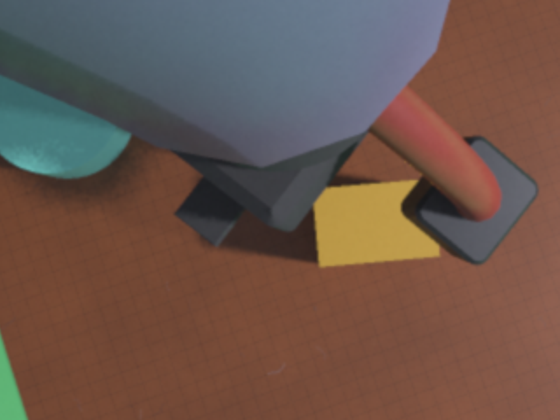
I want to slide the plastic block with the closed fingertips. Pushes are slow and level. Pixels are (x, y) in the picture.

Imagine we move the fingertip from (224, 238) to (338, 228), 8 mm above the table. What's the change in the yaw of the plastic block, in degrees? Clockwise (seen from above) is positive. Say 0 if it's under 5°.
0
